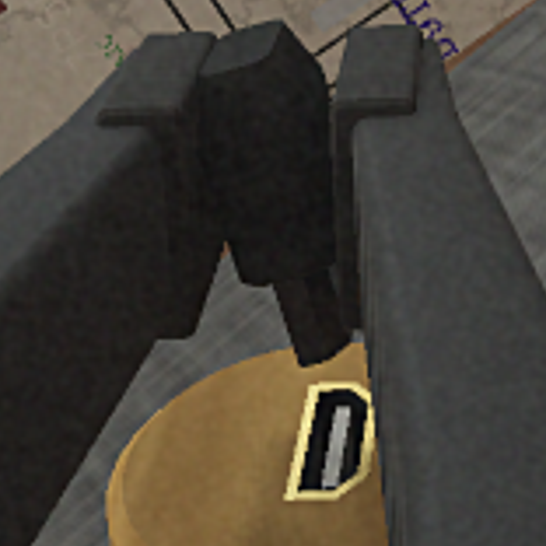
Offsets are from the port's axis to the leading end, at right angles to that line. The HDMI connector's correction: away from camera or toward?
Toward the camera.
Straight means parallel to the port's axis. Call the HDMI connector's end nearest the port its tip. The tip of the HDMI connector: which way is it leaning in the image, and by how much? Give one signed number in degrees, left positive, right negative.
-13°
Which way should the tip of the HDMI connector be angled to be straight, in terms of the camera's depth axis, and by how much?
Away from the camera, 8°
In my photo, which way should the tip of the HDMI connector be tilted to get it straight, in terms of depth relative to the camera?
Away from the camera
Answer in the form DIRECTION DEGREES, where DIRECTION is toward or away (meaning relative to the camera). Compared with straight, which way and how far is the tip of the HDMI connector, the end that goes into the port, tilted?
toward 8
